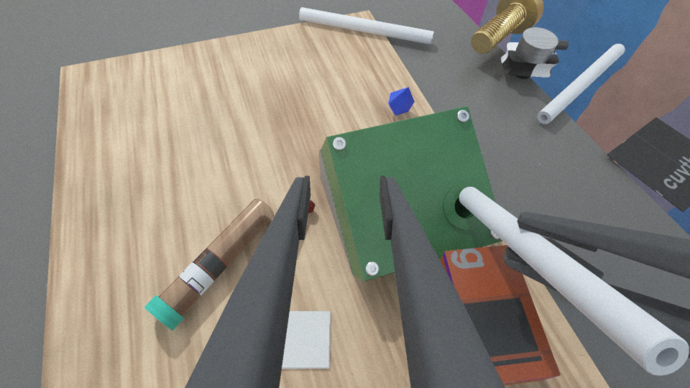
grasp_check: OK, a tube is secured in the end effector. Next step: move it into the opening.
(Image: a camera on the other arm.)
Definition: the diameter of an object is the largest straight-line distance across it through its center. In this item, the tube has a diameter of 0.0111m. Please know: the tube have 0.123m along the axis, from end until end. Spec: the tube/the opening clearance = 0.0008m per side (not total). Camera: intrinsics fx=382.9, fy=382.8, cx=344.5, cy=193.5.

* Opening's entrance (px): (465, 206)
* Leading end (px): (469, 196)
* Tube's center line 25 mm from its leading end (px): (488, 212)
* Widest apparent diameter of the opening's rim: 23 px
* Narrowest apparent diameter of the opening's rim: 22 px
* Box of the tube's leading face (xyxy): [459, 186, 479, 206]
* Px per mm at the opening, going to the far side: 1.7
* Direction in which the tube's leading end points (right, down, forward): [-0.07, -0.30, 0.95]
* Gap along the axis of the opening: 2.4 mm
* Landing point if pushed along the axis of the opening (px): (467, 197)
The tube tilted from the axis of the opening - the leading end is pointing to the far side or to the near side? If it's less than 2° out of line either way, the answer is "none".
Far side
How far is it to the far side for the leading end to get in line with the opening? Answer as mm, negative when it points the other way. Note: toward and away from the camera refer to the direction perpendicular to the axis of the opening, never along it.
-2.1
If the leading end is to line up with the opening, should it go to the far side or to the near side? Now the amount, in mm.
Near side, 2.1 mm
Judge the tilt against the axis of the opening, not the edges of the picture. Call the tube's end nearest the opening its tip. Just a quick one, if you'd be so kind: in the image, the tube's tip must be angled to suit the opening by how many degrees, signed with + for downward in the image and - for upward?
+22.2°
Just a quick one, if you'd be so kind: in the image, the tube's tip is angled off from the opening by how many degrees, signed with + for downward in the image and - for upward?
-22.2°
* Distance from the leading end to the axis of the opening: 5.5 mm
